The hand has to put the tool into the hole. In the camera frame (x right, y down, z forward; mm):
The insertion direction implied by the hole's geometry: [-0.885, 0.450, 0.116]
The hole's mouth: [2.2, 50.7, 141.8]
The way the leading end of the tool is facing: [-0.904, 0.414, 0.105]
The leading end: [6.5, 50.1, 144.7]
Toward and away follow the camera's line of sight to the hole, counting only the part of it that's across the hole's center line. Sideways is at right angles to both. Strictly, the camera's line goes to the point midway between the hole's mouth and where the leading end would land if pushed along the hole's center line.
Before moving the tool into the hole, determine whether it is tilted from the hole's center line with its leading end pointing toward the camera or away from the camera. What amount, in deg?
toward, 1°
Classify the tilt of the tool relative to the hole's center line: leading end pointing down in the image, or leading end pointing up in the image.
up
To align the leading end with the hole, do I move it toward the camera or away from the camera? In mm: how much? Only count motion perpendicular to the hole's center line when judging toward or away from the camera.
toward, 3.6 mm
